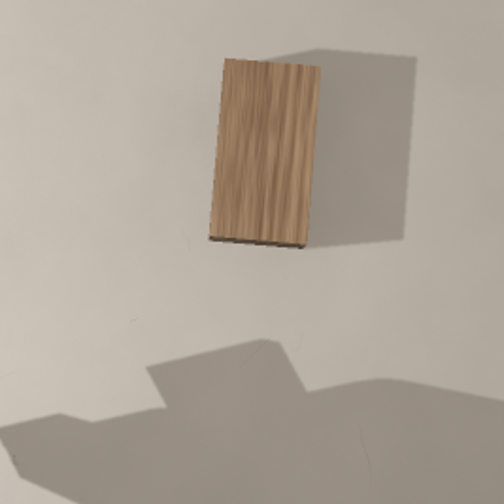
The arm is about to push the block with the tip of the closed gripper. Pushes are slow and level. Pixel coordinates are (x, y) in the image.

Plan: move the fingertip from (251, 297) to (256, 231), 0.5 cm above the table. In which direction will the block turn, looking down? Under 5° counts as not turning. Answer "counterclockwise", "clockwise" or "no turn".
no turn
